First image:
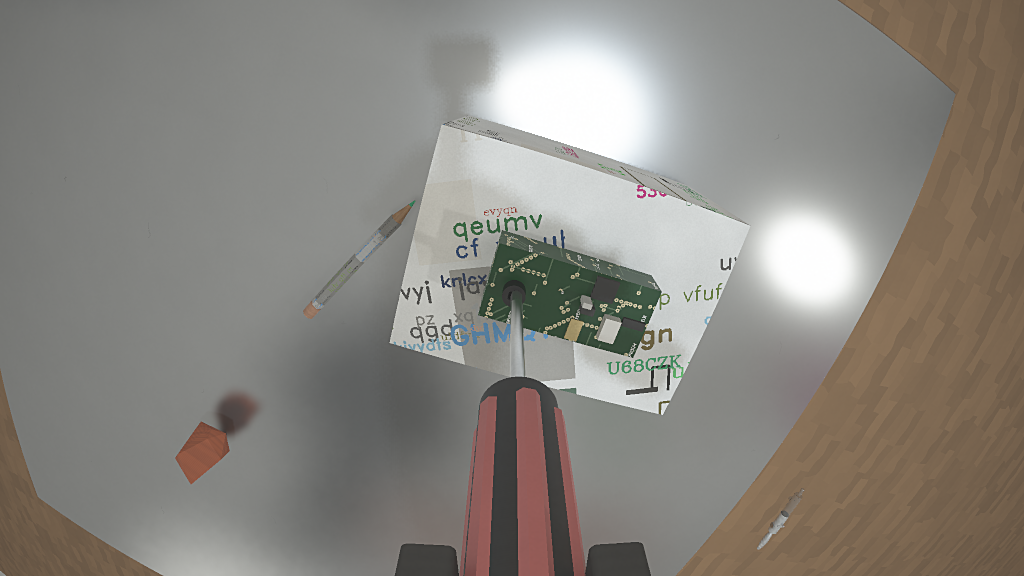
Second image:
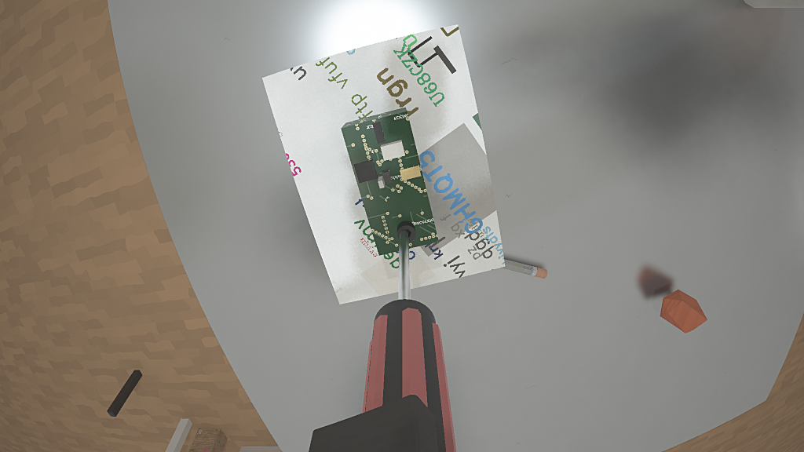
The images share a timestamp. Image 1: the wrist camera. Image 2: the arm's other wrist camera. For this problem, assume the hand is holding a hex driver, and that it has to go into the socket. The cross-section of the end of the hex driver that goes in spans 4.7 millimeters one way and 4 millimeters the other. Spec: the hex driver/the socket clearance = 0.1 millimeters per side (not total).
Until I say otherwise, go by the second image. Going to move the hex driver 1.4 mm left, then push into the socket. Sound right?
Not yet. That move goes the wrong way. Roll the hex driver 4° counterclockwise, as seen from its tail end. Shift the hex driver 1.4 mm right. Then push it straight in.
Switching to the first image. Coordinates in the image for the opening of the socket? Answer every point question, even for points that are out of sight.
(513, 296)
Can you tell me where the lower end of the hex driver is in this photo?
(516, 294)
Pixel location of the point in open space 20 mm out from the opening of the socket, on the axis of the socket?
(512, 317)
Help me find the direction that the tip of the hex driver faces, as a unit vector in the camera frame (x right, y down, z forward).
[0.00, -0.36, 0.93]
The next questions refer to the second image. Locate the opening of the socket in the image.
(406, 234)
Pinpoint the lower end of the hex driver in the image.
(403, 233)
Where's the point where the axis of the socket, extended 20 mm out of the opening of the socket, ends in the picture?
(407, 250)
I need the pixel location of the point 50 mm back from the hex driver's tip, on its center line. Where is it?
(404, 280)
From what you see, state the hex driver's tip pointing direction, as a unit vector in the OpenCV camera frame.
[0.00, -0.36, 0.93]
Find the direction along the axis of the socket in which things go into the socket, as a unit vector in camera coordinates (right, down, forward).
[-0.02, -0.38, 0.92]
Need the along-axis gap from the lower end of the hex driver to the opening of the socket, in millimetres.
0.6 mm
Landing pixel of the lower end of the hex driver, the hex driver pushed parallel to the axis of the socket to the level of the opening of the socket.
(403, 233)
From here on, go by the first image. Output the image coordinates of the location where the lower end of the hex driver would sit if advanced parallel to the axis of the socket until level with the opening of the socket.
(516, 294)
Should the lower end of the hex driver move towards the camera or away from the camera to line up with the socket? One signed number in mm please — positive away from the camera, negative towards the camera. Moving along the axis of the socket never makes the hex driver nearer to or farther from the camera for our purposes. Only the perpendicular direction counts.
1.1
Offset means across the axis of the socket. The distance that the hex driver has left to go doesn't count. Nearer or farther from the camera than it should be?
nearer
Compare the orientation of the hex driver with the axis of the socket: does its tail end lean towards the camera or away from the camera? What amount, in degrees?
towards, 1°
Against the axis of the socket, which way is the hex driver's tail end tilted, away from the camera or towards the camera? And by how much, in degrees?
towards, 1°
